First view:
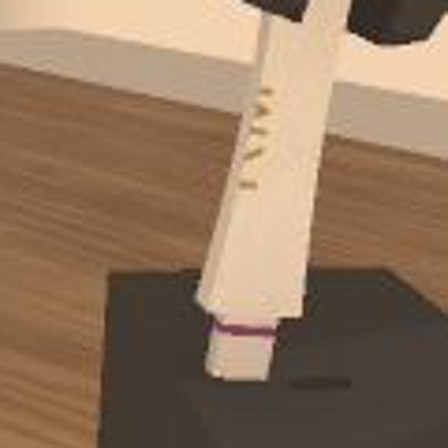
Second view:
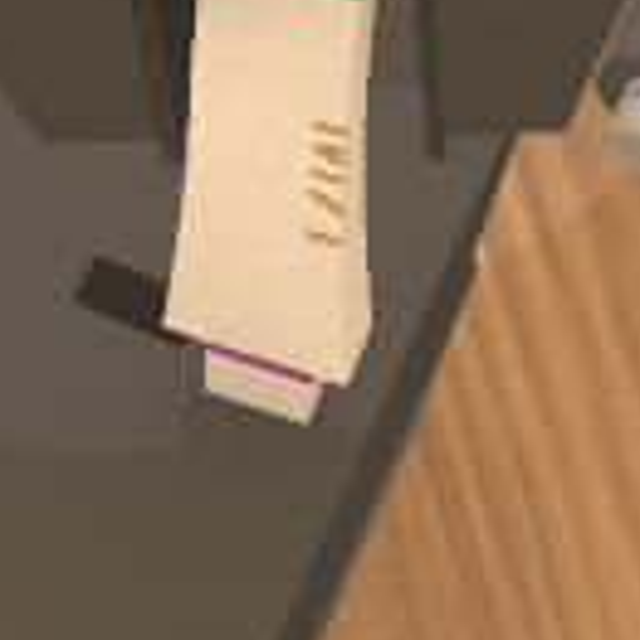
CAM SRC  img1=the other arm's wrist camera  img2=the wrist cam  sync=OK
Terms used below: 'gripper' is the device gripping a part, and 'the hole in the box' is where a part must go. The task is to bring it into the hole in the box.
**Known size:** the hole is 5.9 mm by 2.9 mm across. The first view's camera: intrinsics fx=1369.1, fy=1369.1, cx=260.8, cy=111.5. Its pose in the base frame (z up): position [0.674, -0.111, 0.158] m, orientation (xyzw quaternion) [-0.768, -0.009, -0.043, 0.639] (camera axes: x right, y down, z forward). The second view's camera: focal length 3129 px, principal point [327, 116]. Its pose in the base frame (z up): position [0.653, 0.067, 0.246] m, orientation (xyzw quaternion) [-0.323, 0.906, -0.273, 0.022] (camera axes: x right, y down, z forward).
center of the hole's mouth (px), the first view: [319, 383]
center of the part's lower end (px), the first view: [235, 374]
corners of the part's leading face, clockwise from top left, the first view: [205, 368], [258, 371], [266, 380], [212, 377]
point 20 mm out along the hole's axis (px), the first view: [339, 167]
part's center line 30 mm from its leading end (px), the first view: [297, 47]
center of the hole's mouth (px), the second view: [138, 300]
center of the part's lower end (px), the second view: [264, 390]
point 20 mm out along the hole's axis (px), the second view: [177, 87]
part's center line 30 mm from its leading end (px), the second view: [281, 28]
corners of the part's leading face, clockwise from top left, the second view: [221, 354], [323, 388], [308, 426], [205, 392]
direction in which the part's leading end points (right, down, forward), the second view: [-0.04, 0.55, 0.83]
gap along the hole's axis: 0 mm
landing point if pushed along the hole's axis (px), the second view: [263, 394]
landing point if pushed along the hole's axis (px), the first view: [235, 378]
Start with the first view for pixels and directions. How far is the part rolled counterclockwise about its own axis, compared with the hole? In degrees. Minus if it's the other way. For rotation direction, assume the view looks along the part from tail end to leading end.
2
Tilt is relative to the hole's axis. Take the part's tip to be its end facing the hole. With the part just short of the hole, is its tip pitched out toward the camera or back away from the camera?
Out toward the camera
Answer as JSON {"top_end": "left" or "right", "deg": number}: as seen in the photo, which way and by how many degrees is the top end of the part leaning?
{"top_end": "right", "deg": 6}
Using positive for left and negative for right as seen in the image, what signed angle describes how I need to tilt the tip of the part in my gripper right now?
-6°
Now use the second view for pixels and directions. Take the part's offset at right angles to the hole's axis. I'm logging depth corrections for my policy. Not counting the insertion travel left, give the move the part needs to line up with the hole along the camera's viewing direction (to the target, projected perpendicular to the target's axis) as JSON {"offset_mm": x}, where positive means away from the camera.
{"offset_mm": 3}
